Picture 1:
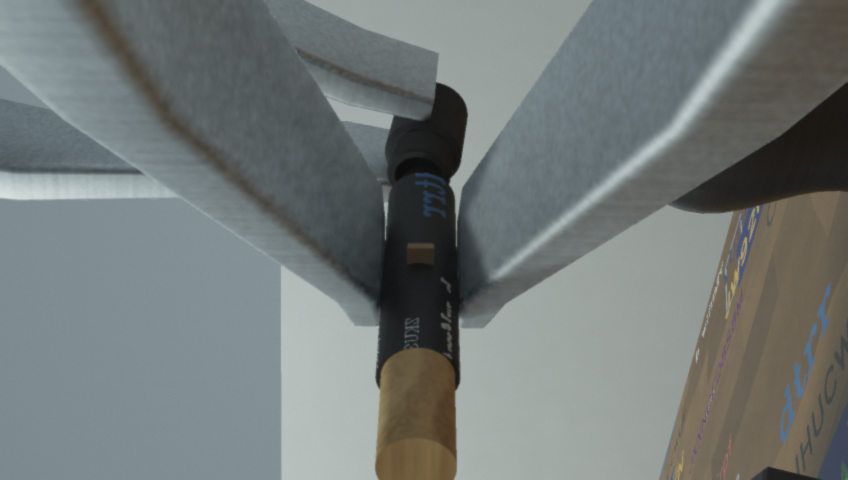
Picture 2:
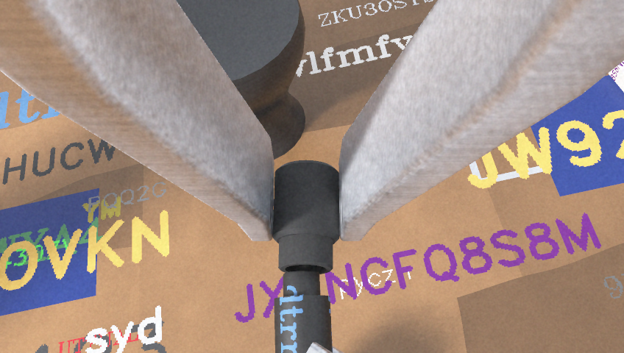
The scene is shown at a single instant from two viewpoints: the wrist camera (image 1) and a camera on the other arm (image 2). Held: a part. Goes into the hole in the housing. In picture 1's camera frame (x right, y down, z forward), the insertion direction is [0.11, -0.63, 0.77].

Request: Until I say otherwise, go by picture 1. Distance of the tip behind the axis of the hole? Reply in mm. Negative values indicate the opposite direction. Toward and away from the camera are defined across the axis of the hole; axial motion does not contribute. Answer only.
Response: 1
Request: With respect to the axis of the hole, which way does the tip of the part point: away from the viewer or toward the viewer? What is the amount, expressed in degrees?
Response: away, 3 degrees
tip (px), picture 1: (422, 183)
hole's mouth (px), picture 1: (418, 176)
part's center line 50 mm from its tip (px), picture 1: (418, 376)
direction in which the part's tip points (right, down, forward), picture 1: [0.00, -0.61, 0.79]
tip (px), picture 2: (301, 273)
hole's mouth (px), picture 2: (305, 269)
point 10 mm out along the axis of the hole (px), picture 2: (305, 314)
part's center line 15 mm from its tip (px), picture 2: (303, 341)
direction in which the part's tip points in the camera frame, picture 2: [-0.04, -0.96, 0.27]
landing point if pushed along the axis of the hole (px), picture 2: (301, 270)
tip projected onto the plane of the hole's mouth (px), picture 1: (422, 182)
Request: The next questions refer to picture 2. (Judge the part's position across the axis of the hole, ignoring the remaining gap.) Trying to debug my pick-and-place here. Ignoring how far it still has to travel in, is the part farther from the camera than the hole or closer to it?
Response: Farther
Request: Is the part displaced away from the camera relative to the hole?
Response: Yes
